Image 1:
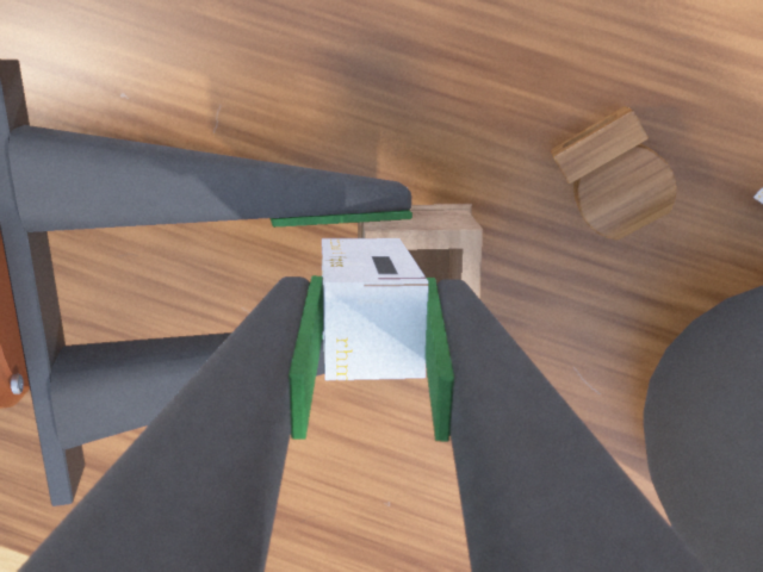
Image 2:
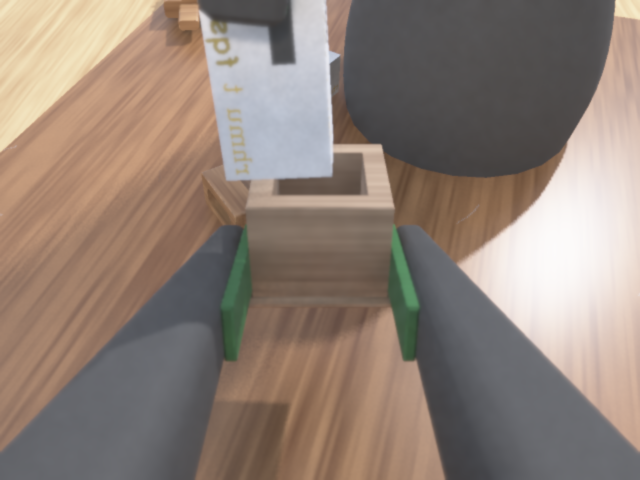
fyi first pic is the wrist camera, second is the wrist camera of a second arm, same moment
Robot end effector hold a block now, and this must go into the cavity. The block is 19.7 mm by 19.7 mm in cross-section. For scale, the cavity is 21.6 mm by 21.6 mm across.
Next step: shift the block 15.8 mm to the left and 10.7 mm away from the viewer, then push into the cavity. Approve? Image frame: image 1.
Not yet. That move goes the wrong way. Swing the block's rear end 3 degrees to the left and 3 degrees away from the viewer, pivoting on its leading end. Move the block 15.8 mm to the right and 10.7 mm away from the viewer. Then push it straight in.
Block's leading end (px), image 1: (360, 276)
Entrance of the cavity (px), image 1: (423, 286)
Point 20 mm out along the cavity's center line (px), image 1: (431, 311)
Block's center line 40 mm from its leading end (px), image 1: (374, 324)
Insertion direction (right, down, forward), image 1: [-0.05, -0.31, 0.95]
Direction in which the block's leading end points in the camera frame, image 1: [-0.10, -0.25, 0.96]
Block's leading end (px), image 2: (283, 157)
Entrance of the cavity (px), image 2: (320, 172)
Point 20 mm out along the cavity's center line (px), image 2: (320, 90)
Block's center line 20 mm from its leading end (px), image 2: (272, 55)
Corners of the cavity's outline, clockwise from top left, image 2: (277, 152), (362, 152), (368, 195), (271, 195)
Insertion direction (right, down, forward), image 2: [0.00, 0.82, 0.57]
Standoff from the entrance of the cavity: 12.8 mm
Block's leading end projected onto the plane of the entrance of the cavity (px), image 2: (285, 211)
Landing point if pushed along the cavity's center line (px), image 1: (359, 262)
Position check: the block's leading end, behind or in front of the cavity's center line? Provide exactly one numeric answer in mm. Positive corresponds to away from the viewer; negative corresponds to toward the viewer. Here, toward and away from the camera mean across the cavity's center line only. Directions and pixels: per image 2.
-17.3
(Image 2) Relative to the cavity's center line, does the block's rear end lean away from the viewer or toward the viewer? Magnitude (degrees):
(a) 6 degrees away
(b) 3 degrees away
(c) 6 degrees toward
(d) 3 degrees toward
b
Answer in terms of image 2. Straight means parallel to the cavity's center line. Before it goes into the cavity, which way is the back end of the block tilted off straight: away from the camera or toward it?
The back end is tilted 3° away from the camera.
